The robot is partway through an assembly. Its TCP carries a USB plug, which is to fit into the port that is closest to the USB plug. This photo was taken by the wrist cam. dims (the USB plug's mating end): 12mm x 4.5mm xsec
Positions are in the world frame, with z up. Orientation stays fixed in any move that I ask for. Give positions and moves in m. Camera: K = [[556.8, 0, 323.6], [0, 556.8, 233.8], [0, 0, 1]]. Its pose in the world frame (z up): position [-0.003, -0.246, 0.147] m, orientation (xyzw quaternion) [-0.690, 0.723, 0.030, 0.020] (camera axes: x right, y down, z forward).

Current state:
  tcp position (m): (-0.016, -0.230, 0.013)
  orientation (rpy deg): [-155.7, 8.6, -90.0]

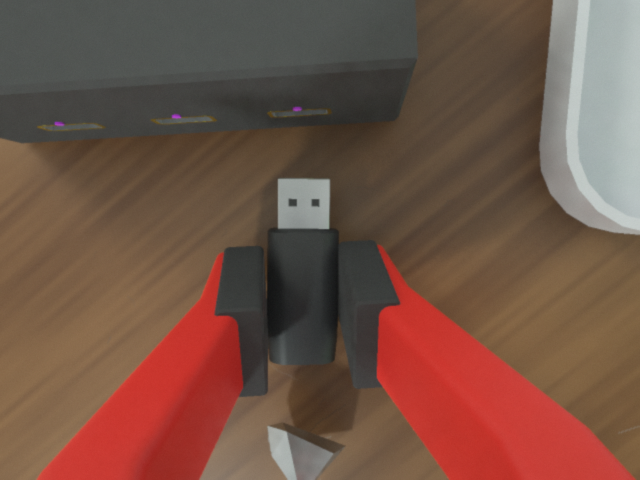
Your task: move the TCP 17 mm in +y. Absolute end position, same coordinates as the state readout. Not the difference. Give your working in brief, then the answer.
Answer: Now at (-0.016, -0.230, 0.013)
Move by (0.000, 0.017, 0.000)
x: -0.016 + 0.000 = -0.016
y: -0.230 + 0.017 = -0.213
z: 0.013 + 0.000 = 0.013
Answer: (-0.016, -0.213, 0.013)
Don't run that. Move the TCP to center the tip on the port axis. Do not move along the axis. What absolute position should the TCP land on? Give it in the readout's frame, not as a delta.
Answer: (-0.016, -0.230, 0.016)
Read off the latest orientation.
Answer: [-155.7, 8.6, -90.0]
